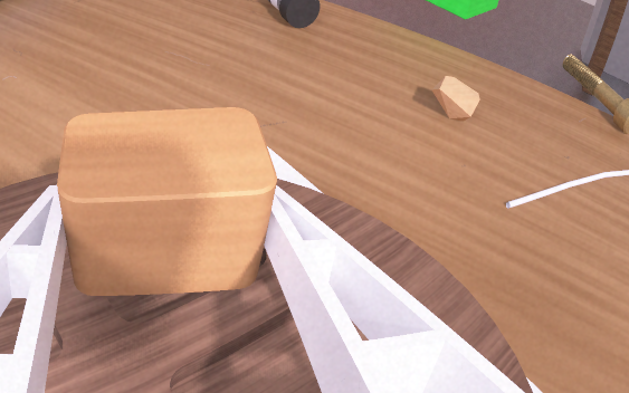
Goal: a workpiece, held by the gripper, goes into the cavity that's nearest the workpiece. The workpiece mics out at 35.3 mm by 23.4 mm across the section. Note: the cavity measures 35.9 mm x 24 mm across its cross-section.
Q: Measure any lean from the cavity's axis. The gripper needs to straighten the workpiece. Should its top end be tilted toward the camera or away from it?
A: away
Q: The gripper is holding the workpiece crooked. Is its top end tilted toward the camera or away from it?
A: toward
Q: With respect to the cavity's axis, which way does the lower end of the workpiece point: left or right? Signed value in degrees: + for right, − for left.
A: 2
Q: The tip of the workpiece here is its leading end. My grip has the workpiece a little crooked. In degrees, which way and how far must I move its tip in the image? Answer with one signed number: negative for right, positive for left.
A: 2°
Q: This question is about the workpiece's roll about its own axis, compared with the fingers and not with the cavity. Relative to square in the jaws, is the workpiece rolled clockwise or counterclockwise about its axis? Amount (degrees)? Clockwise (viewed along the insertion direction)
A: 0°
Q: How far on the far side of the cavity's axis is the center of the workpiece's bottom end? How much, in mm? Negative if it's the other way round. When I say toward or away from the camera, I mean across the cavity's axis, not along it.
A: -4
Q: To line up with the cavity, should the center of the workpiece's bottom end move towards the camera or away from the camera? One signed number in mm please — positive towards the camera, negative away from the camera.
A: -4
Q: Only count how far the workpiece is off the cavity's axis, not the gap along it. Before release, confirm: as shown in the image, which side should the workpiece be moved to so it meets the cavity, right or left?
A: Right
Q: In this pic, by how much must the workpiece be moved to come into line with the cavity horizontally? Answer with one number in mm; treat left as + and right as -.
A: -3 mm
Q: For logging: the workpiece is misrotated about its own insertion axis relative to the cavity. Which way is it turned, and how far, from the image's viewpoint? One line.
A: clockwise 28 degrees
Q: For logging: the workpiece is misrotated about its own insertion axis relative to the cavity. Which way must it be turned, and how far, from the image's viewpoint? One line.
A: counterclockwise 28 degrees
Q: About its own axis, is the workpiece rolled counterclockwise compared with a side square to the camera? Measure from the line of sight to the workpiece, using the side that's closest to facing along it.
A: yes
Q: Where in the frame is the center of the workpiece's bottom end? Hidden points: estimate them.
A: [163, 247]
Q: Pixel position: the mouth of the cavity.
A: [175, 254]
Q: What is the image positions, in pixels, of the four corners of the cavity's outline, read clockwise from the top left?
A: [74, 247], [211, 193], [275, 258], [128, 330]
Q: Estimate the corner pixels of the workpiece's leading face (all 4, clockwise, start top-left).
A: [80, 211], [239, 204], [257, 286], [75, 295]
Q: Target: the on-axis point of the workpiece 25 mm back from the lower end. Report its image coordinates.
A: [165, 151]
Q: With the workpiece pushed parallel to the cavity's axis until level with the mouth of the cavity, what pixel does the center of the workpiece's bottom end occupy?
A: [162, 266]
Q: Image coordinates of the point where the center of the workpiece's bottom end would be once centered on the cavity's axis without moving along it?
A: [177, 235]
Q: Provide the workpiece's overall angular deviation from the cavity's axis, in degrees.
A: 3°
